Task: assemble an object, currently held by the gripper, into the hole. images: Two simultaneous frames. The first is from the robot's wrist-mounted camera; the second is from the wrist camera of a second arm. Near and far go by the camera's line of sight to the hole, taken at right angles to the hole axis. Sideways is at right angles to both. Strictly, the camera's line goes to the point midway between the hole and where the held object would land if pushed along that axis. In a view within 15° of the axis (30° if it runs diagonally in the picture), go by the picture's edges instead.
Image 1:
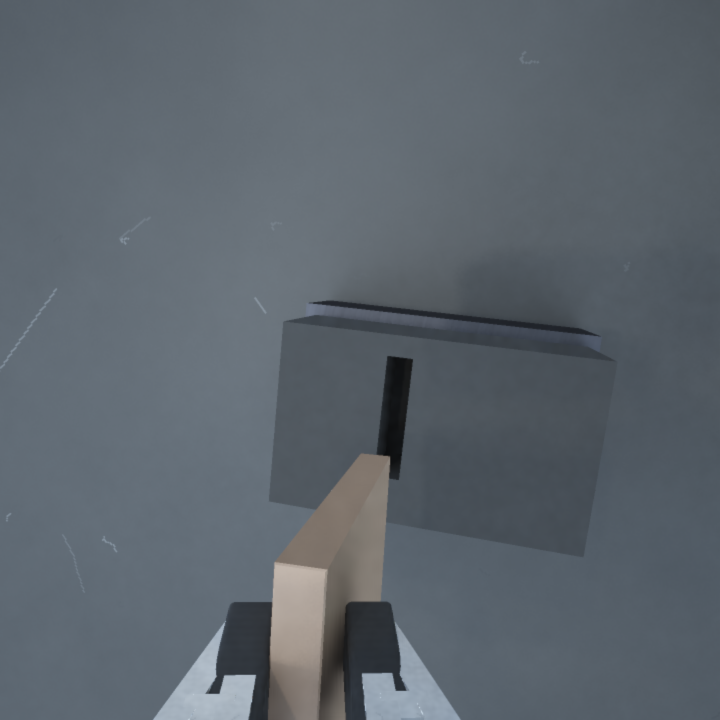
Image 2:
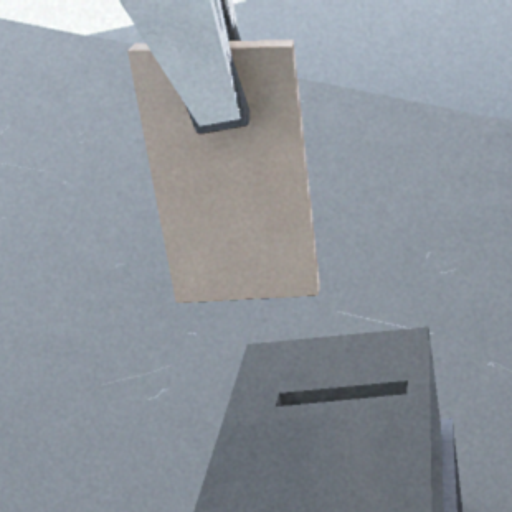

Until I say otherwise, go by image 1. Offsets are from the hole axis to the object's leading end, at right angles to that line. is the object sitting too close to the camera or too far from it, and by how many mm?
too far from the camera, 15.0 mm
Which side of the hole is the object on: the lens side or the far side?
the far side
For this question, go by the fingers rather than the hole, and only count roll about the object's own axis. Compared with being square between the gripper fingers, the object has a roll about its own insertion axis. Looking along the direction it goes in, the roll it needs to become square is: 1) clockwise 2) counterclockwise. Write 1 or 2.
2
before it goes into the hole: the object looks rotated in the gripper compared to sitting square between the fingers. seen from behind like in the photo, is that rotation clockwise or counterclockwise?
clockwise
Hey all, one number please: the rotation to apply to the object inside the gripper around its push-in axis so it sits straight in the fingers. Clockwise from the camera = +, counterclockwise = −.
-2°
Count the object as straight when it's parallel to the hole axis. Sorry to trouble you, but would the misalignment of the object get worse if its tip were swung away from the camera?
Yes
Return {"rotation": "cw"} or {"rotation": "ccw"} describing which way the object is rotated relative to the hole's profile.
{"rotation": "ccw"}
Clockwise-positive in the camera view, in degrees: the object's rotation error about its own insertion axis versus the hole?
-3°
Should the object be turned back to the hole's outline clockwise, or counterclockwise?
clockwise
